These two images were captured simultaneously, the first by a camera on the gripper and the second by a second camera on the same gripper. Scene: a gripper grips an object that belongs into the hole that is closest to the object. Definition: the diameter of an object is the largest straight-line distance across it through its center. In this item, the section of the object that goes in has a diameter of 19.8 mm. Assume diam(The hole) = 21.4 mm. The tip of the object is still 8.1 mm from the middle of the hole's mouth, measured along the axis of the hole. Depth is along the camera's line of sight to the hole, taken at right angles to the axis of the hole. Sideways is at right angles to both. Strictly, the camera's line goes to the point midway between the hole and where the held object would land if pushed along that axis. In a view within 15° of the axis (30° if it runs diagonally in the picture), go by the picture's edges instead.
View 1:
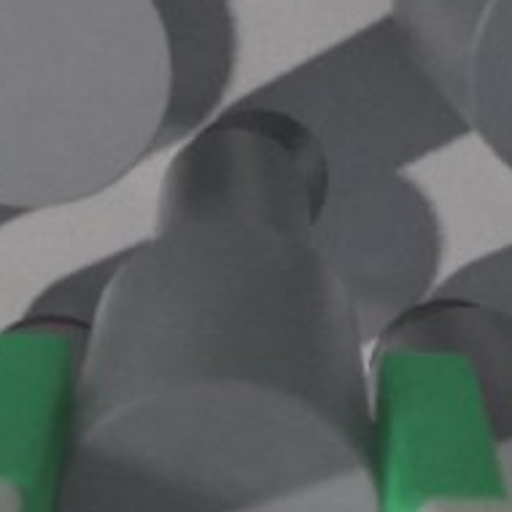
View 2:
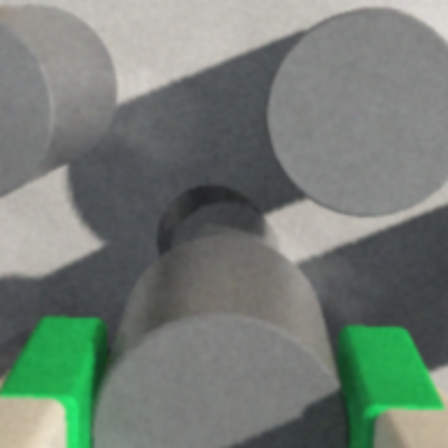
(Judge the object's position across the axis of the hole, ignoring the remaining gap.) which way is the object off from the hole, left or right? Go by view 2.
right
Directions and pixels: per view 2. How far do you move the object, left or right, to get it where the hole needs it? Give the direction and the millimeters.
3.8 mm left
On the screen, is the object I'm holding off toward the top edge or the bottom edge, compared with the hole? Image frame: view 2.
bottom
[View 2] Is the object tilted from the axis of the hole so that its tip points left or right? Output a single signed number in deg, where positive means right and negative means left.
-8
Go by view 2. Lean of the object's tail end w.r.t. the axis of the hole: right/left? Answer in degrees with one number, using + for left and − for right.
-8
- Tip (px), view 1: (233, 201)
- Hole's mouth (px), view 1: (252, 184)
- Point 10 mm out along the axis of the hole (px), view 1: (263, 211)
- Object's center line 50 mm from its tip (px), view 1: (225, 374)
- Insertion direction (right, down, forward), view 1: [-0.14, -0.50, 0.86]
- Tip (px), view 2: (225, 256)
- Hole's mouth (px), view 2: (212, 241)
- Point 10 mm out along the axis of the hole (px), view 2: (202, 253)
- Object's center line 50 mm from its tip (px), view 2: (222, 349)
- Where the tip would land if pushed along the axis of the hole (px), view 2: (232, 245)
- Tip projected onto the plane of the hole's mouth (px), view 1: (225, 180)
